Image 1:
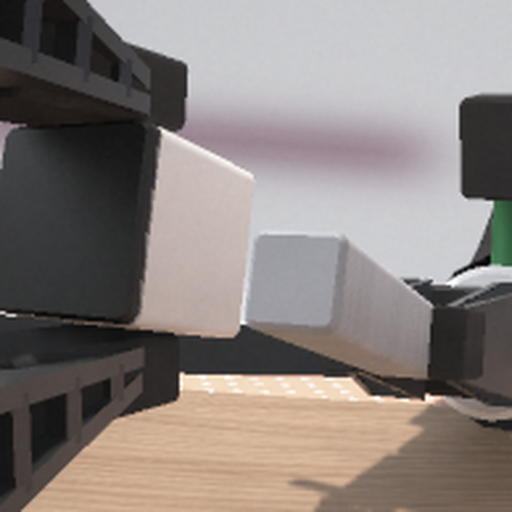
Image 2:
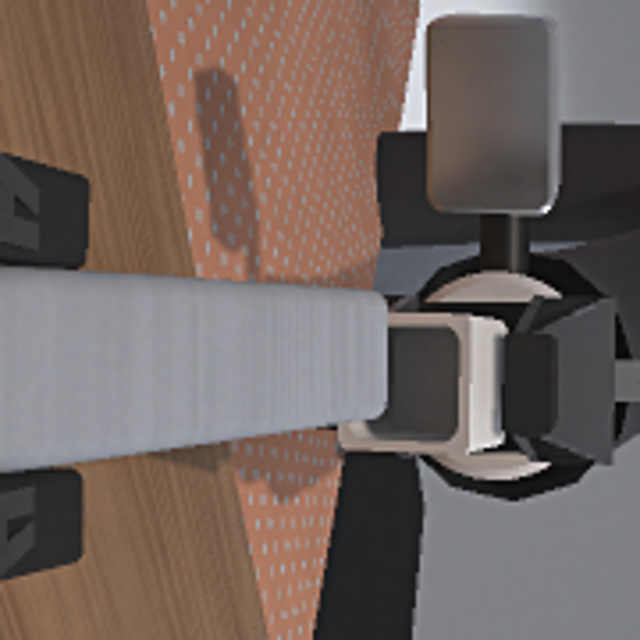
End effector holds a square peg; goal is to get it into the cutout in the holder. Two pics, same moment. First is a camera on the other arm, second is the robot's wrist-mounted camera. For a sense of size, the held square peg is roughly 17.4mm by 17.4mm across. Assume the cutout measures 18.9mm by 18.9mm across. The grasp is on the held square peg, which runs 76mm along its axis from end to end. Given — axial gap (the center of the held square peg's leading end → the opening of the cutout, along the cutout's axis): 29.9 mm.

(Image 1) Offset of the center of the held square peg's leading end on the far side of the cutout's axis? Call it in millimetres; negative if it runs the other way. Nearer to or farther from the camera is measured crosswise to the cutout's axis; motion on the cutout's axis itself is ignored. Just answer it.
-4.2
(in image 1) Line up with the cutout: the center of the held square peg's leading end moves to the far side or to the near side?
Far side
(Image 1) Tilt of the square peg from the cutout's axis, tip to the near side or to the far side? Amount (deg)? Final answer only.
Near side, 0.5°
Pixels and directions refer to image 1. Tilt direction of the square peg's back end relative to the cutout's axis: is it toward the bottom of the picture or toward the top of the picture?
Down
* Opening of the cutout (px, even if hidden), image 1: (175, 251)
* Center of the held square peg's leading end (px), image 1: (292, 279)
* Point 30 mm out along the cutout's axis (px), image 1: (269, 278)
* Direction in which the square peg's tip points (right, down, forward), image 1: [-0.29, -0.24, -0.93]
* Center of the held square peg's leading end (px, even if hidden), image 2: (333, 354)
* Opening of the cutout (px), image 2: (403, 382)
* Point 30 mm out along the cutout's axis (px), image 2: (332, 385)
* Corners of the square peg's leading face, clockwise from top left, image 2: (286, 300), (383, 299), (382, 410), (286, 406)
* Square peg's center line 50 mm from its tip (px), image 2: (104, 362)
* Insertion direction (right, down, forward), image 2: [0.38, -0.02, 0.92]
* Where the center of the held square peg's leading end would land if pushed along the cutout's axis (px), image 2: (404, 356)
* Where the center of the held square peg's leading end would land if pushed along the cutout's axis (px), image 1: (202, 252)
